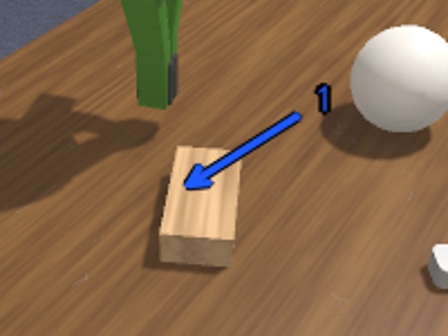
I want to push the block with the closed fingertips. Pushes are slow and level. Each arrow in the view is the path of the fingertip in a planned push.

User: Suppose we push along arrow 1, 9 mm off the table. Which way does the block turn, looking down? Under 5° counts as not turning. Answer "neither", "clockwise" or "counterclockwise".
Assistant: counterclockwise
